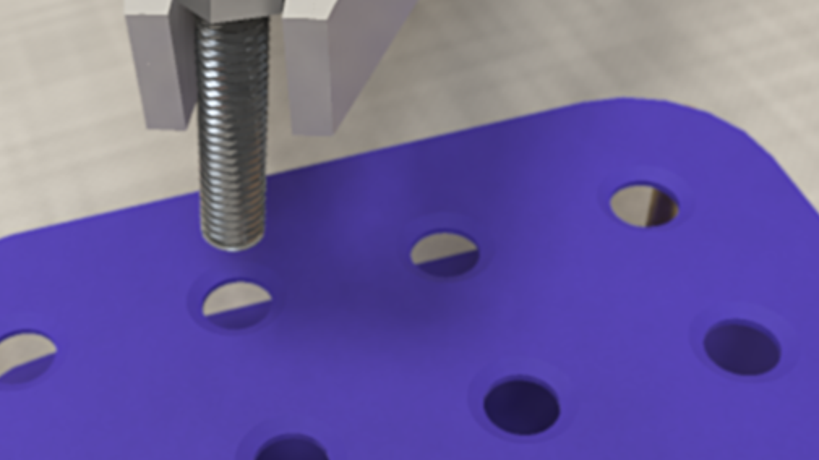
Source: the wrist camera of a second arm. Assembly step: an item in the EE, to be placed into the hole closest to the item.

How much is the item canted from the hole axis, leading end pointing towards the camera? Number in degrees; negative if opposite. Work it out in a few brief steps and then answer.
If it were straight, the item would be seen about 46° from end-on
It's seen about 45° from end-on
Its top leans 46 - 45 = 1° closer to the camera, so its leading end points farther from the camera
=> -1
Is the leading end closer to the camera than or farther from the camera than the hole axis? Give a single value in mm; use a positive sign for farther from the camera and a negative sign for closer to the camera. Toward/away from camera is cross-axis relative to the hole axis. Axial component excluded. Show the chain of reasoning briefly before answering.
Leading end at (232, 229), hole at (236, 297)
Gap along the axis ≈ 8.4 mm
Pushed straight in, it lands at (239, 276)
Its miss has a component of 20.2 px farther from the camera
Scale that way ≈ 5.8 px/mm
Offset = 20.2 / 5.8 = 3.5 mm
=> 3.5
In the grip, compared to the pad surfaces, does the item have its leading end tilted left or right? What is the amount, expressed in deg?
6 deg left
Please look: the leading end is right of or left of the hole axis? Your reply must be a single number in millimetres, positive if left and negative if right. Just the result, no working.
-0.7
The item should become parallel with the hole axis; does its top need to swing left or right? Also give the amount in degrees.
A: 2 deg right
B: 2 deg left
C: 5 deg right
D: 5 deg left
D
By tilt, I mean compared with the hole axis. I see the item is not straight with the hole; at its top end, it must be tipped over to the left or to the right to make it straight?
It must be tipped to the left.
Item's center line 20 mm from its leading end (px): (232, 102)
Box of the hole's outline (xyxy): [201, 271, 271, 324]
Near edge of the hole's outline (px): (240, 323)
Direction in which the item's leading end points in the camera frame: [-0.03, 0.66, 0.75]
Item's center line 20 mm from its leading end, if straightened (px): (214, 101)
